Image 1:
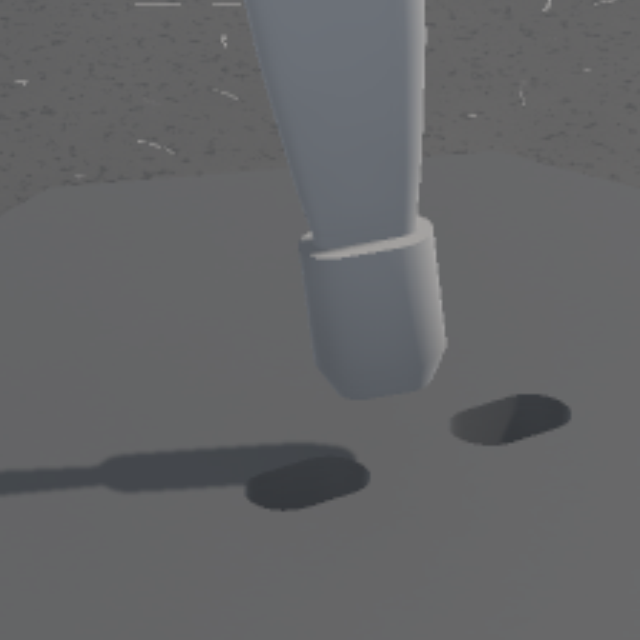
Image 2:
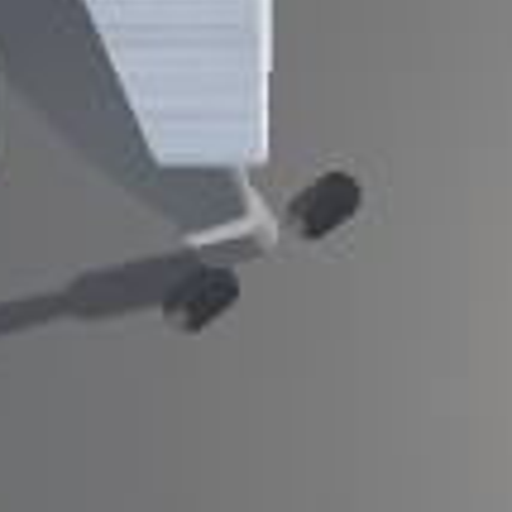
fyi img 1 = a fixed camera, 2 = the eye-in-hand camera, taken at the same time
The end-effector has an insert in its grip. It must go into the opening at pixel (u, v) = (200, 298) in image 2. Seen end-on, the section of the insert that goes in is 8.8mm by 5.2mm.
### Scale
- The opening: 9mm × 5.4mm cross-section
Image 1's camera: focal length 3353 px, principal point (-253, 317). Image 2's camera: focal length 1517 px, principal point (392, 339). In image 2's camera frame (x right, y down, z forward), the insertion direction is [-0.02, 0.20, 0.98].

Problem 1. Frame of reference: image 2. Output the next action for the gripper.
Swing the insert's upper end 7° right, pivoting on its tip. Roll it 25° counterclockwise, as seen from its upper end. Shift the insert 4.7 mm left and 4.4 mm down in the image. Then guide it straight in.
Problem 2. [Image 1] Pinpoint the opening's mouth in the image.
(307, 483)
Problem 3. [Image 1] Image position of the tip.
(383, 383)
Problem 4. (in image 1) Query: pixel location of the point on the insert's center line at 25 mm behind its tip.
(341, 40)
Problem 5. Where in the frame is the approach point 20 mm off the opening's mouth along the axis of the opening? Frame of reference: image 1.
(309, 213)
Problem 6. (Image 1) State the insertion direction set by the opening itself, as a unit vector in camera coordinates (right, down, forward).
[0.07, 0.89, 0.45]
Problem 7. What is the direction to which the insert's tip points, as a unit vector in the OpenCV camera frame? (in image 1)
[0.19, 0.88, 0.43]
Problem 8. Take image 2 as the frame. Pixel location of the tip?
(241, 244)
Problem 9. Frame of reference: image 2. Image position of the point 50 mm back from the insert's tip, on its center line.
(97, 64)
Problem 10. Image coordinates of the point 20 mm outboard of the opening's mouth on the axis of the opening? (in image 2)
(177, 248)
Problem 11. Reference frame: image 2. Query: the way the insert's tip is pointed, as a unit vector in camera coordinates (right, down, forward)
[0.11, 0.19, 0.98]
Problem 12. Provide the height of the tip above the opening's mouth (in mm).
5.5 mm
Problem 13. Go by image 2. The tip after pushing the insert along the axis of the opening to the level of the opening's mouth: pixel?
(245, 257)
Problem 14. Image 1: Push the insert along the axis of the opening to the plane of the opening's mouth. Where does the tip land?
(382, 454)
